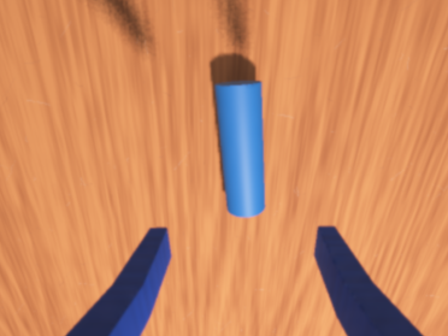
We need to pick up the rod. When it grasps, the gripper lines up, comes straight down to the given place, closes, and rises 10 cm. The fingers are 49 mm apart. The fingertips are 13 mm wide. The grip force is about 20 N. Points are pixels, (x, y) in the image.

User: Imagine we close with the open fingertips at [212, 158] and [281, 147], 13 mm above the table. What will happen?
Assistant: It's held firmly, and lifts cleanly.
